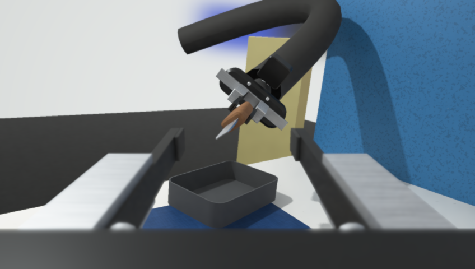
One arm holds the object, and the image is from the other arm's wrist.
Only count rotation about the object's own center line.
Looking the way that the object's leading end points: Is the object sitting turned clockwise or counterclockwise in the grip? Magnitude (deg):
counterclockwise, 17°
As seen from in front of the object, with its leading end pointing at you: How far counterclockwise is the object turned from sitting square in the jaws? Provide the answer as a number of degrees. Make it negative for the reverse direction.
-17
